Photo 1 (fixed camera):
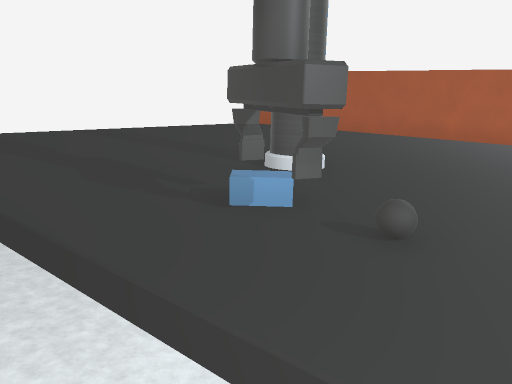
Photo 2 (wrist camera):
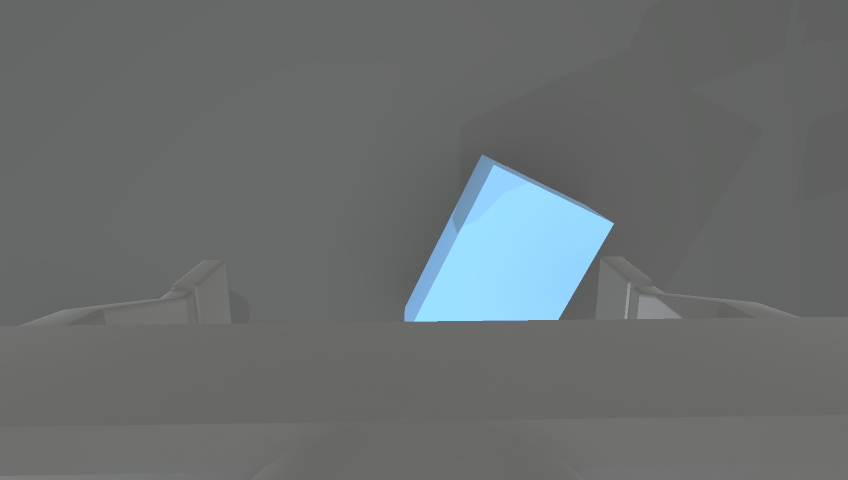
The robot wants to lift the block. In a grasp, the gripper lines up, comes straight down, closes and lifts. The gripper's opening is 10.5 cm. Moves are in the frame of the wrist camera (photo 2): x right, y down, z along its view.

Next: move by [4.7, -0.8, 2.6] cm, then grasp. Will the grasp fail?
No.

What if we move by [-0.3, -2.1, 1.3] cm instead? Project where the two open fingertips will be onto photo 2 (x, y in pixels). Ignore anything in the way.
[236, 229] and [575, 227]

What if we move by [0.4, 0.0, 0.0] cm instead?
[243, 302] and [610, 298]

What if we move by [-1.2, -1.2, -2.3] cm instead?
[145, 265] and [576, 261]

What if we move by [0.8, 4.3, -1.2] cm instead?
[244, 473] and [641, 466]

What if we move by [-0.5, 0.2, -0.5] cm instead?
[203, 313] and [583, 309]
